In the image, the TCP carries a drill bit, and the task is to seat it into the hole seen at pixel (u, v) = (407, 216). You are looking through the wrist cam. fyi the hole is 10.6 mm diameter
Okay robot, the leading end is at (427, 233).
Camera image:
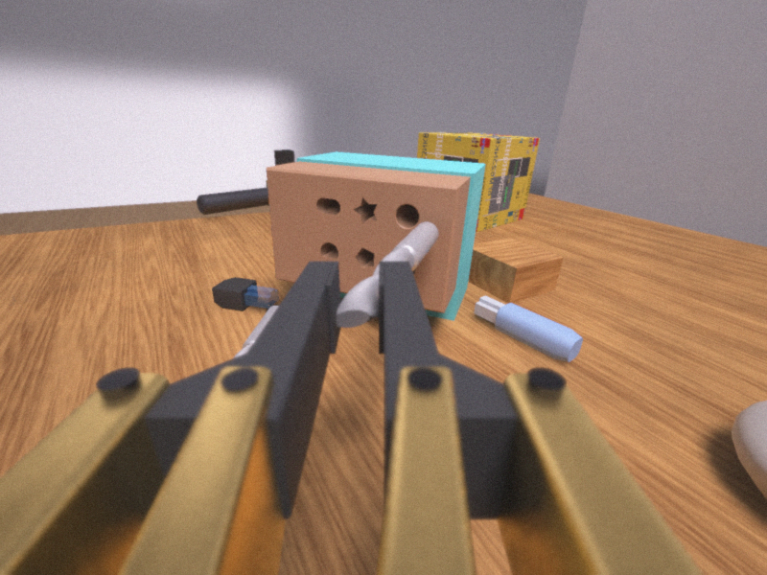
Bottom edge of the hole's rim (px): (406, 228)
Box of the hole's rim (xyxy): [395, 204, 418, 228]
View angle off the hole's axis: 21°
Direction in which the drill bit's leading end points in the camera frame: [0.33, -0.39, 0.86]
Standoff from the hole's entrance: 4 mm
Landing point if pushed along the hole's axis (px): (429, 230)
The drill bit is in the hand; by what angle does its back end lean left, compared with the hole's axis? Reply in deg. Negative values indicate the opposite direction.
-1
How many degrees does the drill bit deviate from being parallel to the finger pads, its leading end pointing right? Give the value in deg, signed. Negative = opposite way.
19
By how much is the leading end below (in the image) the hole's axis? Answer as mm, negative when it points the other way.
5
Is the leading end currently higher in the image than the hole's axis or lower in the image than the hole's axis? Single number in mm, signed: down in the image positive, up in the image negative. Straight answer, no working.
5
